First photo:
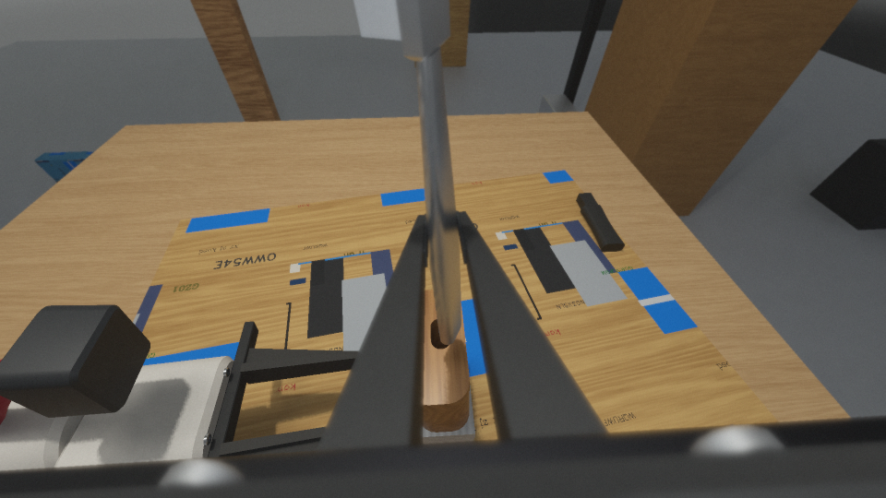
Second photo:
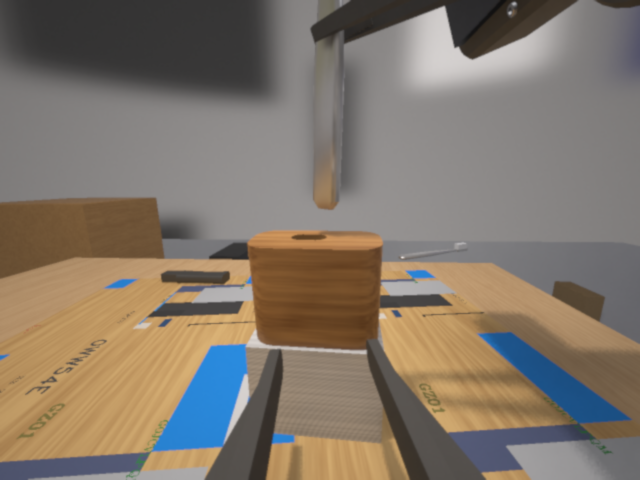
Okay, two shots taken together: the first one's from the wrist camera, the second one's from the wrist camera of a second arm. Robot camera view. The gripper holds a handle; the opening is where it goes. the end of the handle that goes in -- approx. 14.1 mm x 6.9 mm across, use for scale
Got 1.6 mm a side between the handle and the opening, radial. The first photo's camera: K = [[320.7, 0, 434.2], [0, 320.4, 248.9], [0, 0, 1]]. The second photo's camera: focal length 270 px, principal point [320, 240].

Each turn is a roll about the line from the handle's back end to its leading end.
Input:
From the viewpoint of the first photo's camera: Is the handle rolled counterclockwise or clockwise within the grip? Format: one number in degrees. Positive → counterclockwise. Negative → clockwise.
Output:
-29

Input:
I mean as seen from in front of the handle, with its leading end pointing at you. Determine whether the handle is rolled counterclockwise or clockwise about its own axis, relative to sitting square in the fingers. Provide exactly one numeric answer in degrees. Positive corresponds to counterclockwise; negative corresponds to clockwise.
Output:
29

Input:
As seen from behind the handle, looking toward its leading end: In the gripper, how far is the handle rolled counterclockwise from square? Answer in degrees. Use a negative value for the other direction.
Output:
-29
